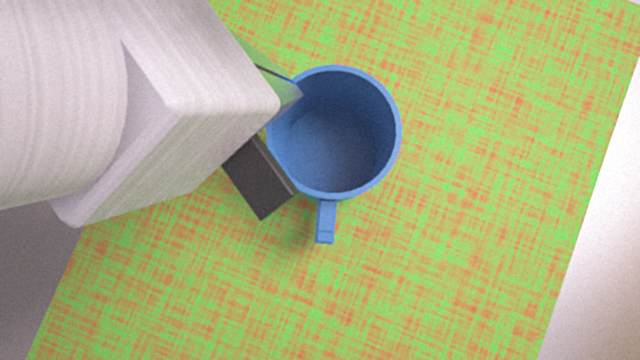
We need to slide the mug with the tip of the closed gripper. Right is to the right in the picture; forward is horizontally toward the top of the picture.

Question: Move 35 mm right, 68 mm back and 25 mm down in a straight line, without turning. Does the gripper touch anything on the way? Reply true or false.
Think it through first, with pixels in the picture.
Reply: Path of the gripper's tip: (284, 93) to (345, 214)
Height above the table: 101 mm to 76 mm
After 49 mm, a finger hits the mug at (319, 191).
Answer: true
